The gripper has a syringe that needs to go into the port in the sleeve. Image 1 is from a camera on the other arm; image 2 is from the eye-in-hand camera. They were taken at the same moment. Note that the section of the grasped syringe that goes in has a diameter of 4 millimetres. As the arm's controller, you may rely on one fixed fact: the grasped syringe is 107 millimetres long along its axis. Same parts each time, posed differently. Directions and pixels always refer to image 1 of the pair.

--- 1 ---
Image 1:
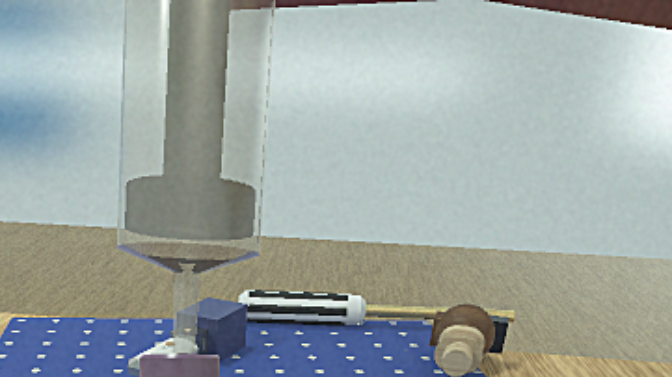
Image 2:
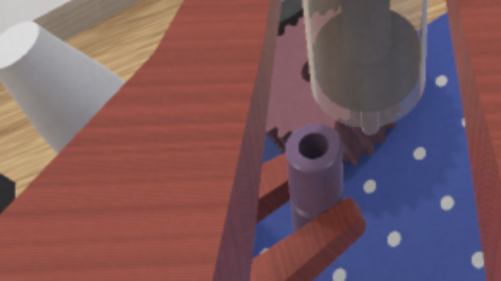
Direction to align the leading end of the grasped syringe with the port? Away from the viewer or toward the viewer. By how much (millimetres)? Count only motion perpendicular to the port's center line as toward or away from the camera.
11.3 mm toward

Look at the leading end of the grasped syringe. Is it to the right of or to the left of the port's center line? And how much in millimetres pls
0.5 mm right
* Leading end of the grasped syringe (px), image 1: [183, 353]
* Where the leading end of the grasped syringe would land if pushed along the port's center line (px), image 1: [183, 355]
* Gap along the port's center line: 0.2 mm

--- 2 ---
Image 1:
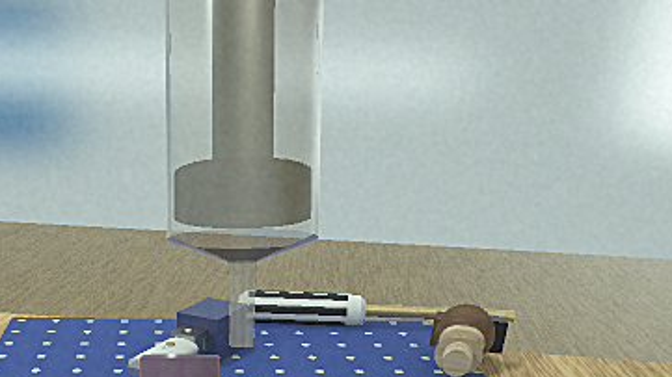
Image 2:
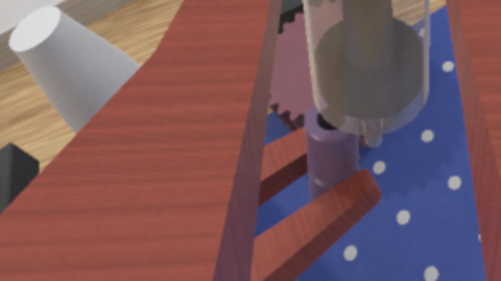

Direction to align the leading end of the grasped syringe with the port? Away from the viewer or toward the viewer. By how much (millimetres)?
6.0 mm toward

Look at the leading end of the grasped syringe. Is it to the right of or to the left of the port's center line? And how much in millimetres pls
8.5 mm right
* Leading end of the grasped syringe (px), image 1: [241, 346]
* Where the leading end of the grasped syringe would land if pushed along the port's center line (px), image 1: [241, 354]
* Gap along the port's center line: 1.1 mm

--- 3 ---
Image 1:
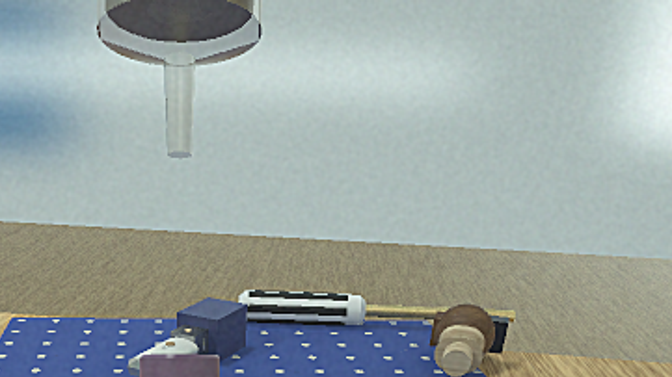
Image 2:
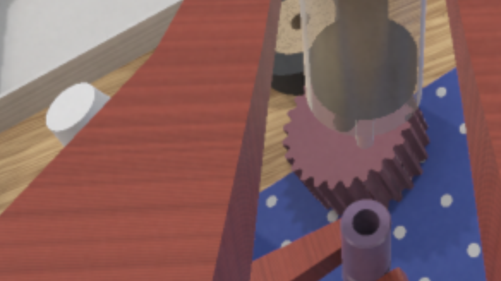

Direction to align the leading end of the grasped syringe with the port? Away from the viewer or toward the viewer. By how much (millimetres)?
0.0 mm

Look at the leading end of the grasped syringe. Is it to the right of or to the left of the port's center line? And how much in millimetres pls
0.0 mm
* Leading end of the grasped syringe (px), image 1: [179, 154]
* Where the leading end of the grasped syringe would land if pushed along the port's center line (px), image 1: [180, 354]
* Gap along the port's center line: 25.7 mm

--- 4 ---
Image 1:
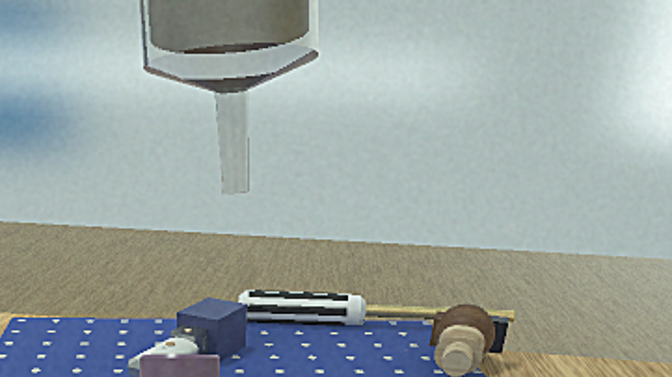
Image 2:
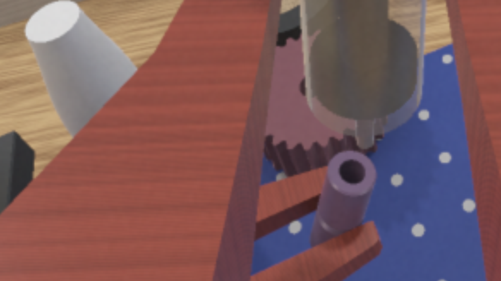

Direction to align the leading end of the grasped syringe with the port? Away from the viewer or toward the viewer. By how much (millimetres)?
3.3 mm away

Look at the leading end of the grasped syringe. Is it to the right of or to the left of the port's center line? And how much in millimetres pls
7.2 mm right
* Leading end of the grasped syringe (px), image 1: [235, 193]
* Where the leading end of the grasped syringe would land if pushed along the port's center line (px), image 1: [234, 354]
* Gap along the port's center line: 20.2 mm

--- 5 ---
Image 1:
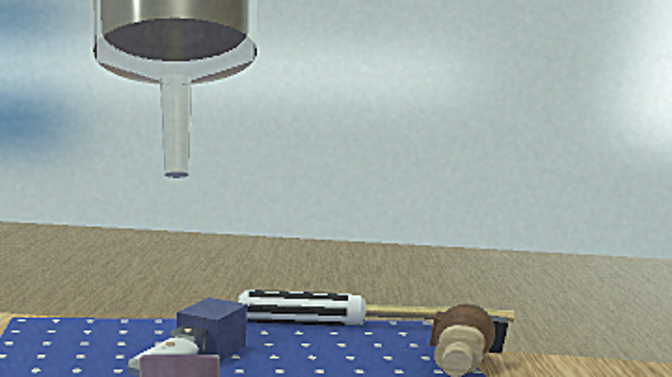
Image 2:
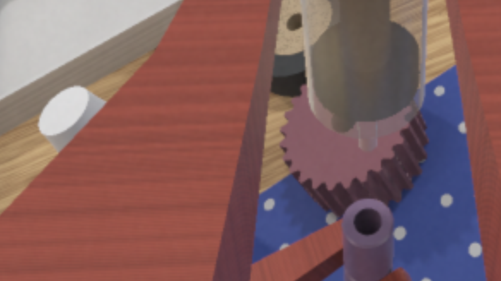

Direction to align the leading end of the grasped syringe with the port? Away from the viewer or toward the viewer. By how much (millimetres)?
0.4 mm toward

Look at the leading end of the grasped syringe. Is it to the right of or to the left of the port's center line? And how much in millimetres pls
0.4 mm left
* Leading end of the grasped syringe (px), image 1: [176, 174]
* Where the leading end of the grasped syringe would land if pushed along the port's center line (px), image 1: [177, 354]
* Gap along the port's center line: 23.3 mm

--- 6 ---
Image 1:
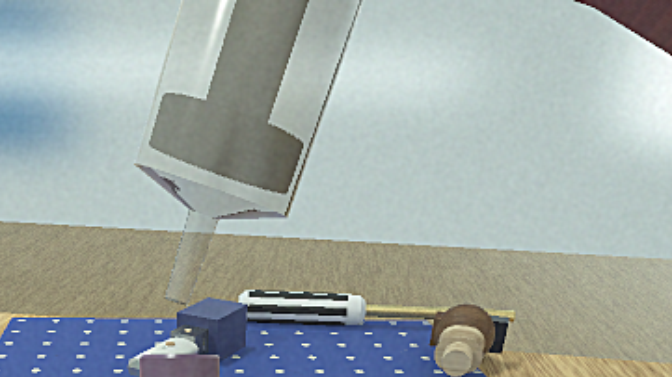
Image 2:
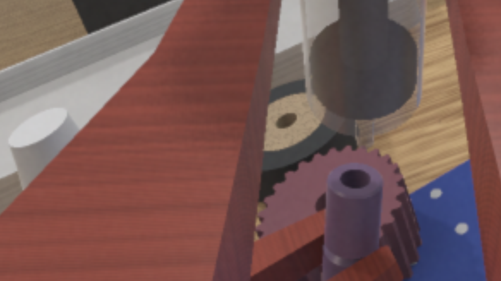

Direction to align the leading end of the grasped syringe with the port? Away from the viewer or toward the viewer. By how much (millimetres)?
1.7 mm toward

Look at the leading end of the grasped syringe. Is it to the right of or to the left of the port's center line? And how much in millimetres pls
0.5 mm left
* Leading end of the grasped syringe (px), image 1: [176, 301]
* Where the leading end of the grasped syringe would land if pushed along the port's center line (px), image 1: [176, 354]
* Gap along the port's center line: 7.1 mm
